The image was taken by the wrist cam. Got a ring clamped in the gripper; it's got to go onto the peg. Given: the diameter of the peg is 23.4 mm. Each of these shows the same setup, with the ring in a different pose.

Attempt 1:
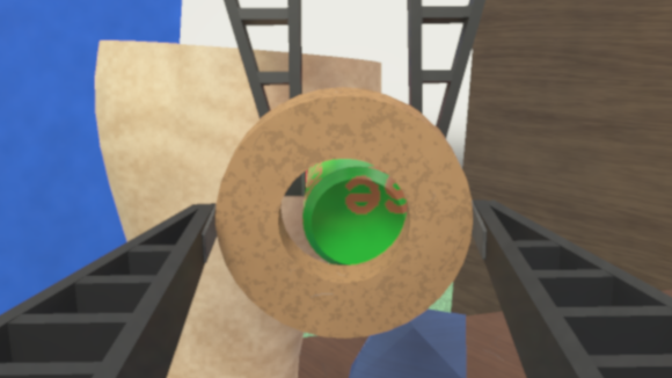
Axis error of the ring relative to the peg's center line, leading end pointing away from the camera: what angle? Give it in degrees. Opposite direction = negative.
0

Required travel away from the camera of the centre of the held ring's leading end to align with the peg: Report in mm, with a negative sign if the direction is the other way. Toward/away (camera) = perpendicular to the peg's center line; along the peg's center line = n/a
7.0

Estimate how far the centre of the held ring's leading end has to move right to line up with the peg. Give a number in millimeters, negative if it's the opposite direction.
2.7

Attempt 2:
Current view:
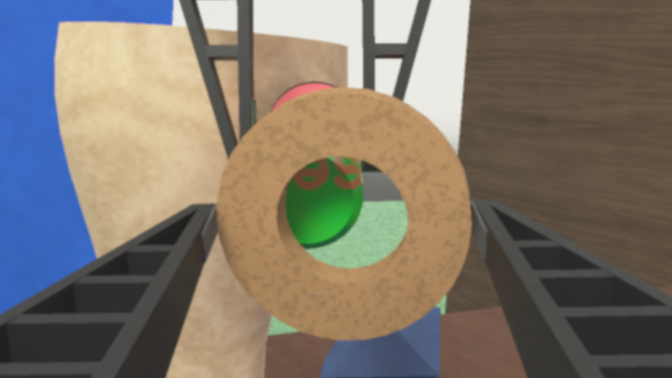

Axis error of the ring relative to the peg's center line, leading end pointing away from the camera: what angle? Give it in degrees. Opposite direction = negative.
3

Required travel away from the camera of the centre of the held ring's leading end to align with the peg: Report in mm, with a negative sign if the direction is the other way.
0.6

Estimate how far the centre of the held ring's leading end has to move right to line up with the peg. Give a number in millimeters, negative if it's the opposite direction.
-8.2

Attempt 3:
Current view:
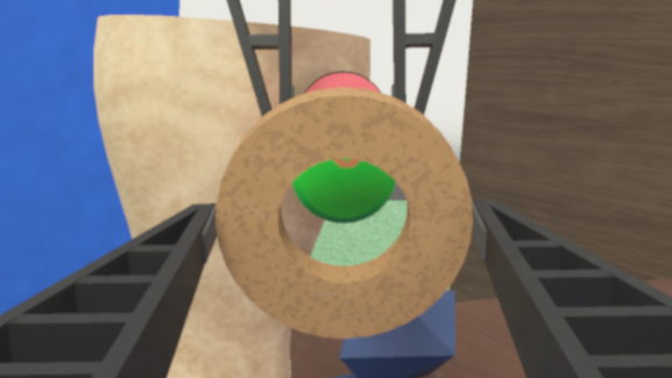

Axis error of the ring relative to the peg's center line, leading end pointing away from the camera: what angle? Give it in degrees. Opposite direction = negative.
0

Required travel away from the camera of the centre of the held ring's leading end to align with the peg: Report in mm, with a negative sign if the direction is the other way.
0.0

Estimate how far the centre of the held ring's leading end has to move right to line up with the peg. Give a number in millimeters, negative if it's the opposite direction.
0.0

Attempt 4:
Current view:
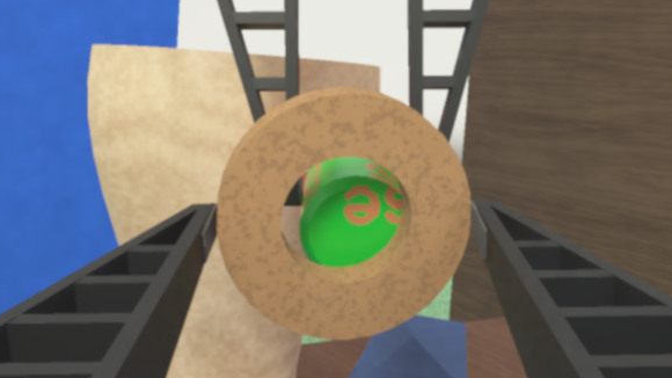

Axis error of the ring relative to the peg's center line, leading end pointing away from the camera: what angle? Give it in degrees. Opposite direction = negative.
2

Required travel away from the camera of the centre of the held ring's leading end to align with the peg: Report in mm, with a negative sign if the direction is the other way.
6.9

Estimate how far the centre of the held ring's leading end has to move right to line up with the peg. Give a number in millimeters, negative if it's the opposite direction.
3.0

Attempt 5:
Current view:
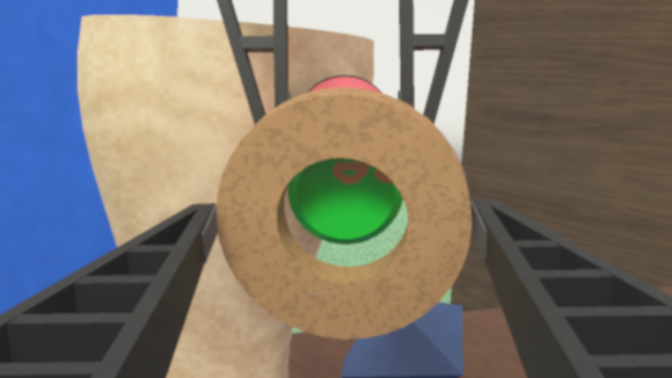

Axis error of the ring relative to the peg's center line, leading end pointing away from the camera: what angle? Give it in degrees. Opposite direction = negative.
1

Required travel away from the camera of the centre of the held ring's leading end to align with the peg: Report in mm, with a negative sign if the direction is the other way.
-2.1

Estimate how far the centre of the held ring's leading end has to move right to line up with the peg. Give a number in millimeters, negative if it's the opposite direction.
0.0

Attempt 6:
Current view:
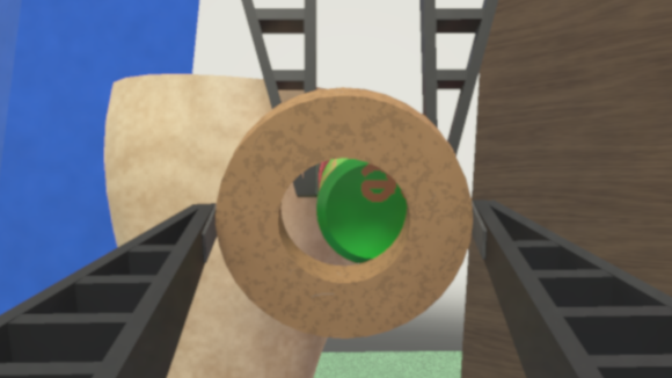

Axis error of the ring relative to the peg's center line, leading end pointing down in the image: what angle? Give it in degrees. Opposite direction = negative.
-10

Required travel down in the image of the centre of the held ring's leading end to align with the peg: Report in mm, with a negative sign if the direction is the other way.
1.8

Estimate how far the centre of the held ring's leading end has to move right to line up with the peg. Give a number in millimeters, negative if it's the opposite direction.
6.0

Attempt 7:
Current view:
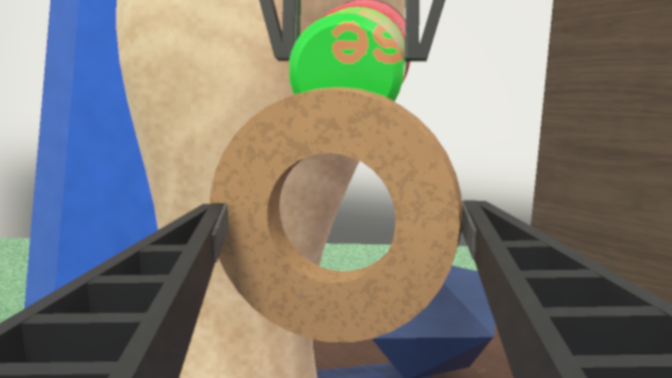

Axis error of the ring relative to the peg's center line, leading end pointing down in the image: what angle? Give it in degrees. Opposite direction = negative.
4

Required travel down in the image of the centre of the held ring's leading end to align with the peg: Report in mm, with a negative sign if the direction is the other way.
-25.7

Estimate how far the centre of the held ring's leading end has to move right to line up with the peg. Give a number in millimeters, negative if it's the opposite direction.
0.1

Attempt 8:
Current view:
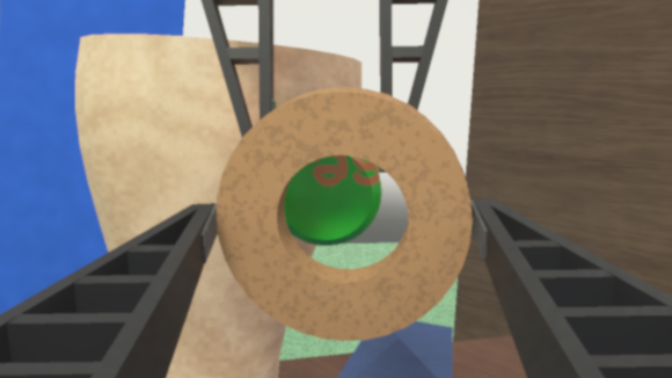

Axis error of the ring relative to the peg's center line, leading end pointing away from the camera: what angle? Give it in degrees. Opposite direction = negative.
1

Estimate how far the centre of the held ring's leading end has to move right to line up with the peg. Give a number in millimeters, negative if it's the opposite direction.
-4.3
